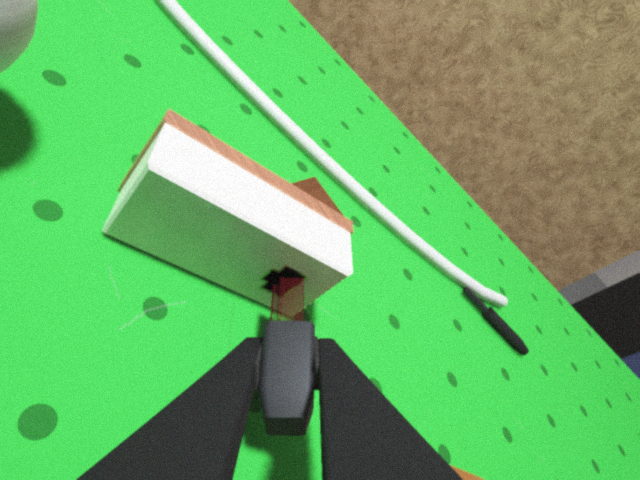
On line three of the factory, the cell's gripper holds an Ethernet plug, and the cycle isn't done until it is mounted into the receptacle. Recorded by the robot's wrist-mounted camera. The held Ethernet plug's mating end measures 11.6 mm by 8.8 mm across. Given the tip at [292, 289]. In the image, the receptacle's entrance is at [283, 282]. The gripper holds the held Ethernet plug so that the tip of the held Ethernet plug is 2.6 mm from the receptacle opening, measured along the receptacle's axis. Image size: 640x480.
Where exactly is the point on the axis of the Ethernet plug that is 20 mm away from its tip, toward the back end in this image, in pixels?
[289, 352]
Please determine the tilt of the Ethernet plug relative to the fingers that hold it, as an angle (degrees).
36.3
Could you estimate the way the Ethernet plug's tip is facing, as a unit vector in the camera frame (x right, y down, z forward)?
[0.00, -0.72, 0.70]
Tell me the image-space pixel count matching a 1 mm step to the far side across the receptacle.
2.1
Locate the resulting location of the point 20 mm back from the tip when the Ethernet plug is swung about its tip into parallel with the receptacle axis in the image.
[289, 352]
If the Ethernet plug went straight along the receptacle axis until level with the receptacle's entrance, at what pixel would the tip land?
[292, 282]
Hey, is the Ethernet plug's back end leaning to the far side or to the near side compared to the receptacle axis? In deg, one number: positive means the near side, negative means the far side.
0.0
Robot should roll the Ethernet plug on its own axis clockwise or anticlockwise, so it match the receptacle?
clockwise
